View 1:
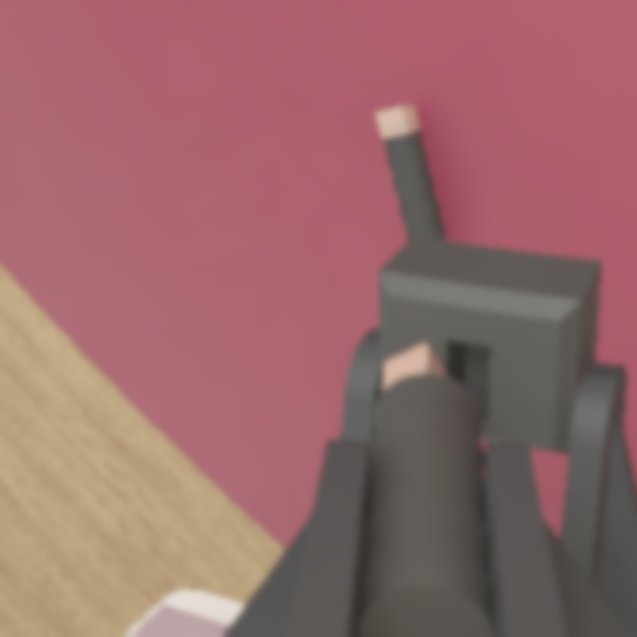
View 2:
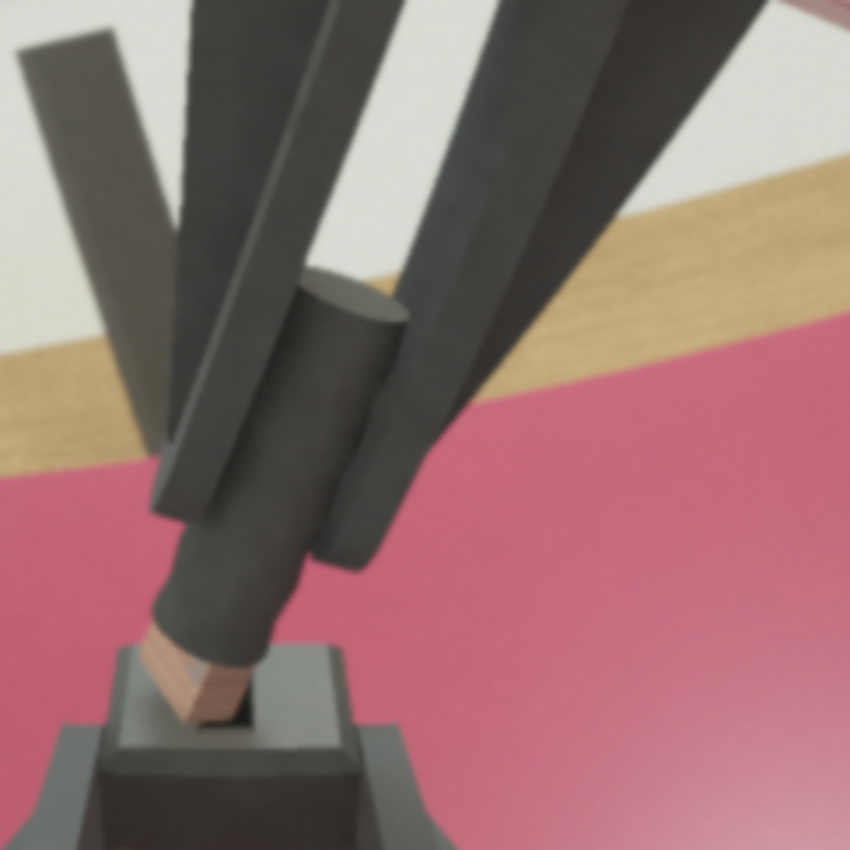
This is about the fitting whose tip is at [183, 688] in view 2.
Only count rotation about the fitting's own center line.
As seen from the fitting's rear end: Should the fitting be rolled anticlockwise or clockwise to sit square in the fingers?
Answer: Clockwise

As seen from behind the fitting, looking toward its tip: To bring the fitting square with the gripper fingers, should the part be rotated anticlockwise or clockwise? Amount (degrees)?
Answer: Clockwise, 30°

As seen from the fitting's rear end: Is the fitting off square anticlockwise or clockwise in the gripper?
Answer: Anticlockwise

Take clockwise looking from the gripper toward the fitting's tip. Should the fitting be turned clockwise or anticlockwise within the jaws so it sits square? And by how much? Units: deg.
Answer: Clockwise, 30°
